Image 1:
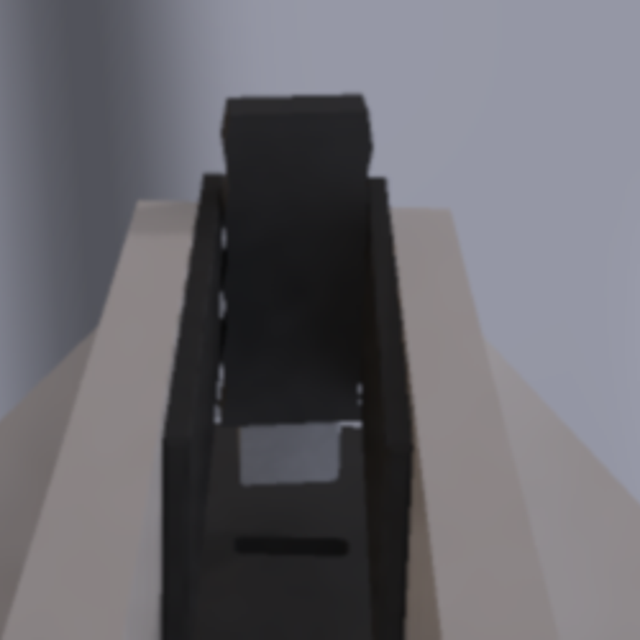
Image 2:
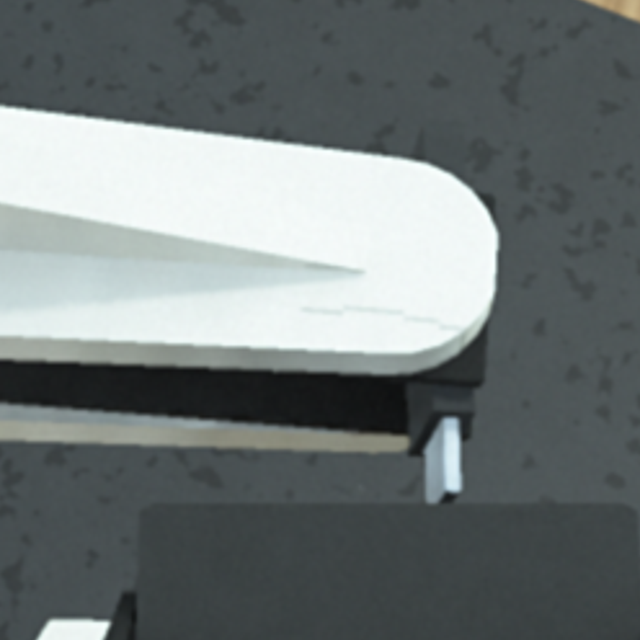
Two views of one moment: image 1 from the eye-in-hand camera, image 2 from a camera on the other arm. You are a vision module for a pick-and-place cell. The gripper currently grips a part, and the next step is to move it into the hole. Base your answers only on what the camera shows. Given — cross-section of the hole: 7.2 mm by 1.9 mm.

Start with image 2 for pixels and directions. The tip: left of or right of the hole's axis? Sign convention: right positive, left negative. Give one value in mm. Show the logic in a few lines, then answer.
Tip at (443, 505), hole at (388, 541)
Gap along the axis ≈ 2.5 mm
Pushed straight in, it lands at (444, 542)
Its miss has a component of 55.9 px right
Scale that way ≈ 15.65 px/mm
Offset = 55.9 / 15.65 = 3.6 mm
=> 3.6
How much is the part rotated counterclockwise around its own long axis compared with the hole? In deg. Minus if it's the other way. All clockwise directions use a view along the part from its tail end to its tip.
7
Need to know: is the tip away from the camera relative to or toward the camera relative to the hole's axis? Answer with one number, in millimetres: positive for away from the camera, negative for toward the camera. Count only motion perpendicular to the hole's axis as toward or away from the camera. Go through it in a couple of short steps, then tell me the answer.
Image 2: tip at (443, 505), hole at (388, 541)
Image 1: tip at (288, 478), hole at (291, 546)
Let g be the gap along the axis, d the offset away from image 2's camera, and s the offset to the right in image 2
s ≈ 3.6 mm
In image 2 it looks 2.3 mm out along the axis: 0.96 g - 0.29 d = 2.3
In image 1 it looks -0.3 mm across the axis (right is positive): -1.0 d + 0.06 s = -0.3
Solving: g = 2.6 mm, d = 0.5 mm
=> 0.5
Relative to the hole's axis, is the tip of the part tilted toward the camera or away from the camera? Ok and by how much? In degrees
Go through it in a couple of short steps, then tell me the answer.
Tip at (443, 505)
20 mm back along its center line: (434, 225)
If it were straight, that would be at (435, 225)
The difference has a component of 0.1 px away from the camera
At about 6.47 px/mm, that's 0.1 / 6.47 = 0.0 mm
Its tail end leans asin(0.0 / 20) = 0° that way
=> 0°
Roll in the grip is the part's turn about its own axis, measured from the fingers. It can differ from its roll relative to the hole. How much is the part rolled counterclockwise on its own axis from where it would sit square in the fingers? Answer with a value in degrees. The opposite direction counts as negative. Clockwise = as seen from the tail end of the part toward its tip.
7
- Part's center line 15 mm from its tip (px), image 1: (293, 267)
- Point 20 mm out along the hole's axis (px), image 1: (299, 258)
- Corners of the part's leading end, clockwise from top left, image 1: (237, 475), (336, 471), (338, 480), (239, 485)
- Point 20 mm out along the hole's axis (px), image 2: (383, 256)
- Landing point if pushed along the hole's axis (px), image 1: (287, 511)
